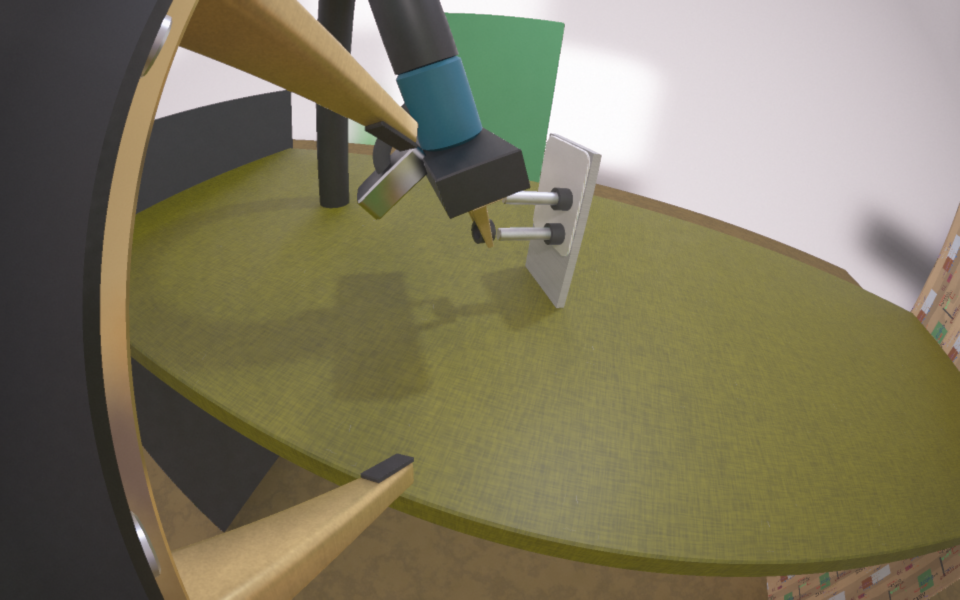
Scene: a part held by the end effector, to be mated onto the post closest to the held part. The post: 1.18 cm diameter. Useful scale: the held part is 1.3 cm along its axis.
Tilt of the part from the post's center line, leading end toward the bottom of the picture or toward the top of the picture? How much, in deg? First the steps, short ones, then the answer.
Leading end at (490, 230)
10 mm back along its center line: (480, 231)
If it were straight, that would be at (479, 230)
The difference has a component of 0.9 px toward the bottom of the picture
At about 1.13 px/mm, that's 0.9 / 1.13 = 0.8 mm
Its tail end leans asin(0.8 / 10) = 5° that way, so its leading end points toward the top of the picture
Answer: 5° up
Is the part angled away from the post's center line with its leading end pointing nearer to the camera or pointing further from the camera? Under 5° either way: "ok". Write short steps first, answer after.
If it were straight, the part would be seen about 71° from end-on
It's seen about 61° from end-on
Its tail end leans 71 - 61 = 10° nearer to the camera, so its leading end points further from the camera
Answer: further
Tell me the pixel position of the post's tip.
(498, 234)
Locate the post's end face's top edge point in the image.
(497, 229)
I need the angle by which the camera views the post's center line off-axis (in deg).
70
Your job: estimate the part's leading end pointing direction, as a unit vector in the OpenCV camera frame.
[0.88, -0.18, 0.44]
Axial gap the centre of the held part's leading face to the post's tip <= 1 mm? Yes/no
no
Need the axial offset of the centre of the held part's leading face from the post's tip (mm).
7.4
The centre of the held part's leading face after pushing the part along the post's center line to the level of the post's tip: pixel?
(497, 230)
